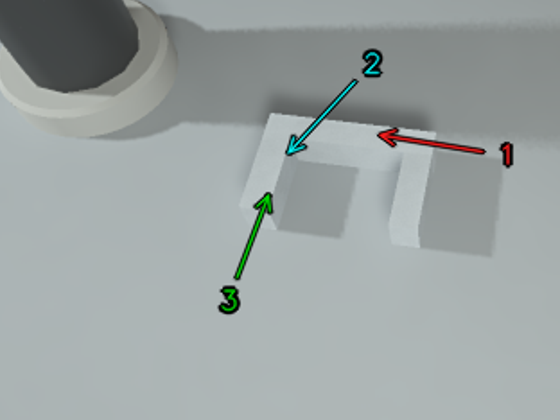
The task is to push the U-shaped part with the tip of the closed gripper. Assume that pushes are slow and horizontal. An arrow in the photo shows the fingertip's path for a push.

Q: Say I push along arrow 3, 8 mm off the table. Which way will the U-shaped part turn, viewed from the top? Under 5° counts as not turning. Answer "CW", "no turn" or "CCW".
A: CW

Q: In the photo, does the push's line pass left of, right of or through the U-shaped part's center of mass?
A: Left of it

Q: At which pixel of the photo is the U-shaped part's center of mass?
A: (346, 167)

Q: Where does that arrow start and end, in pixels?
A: From (237, 277) to (268, 195)
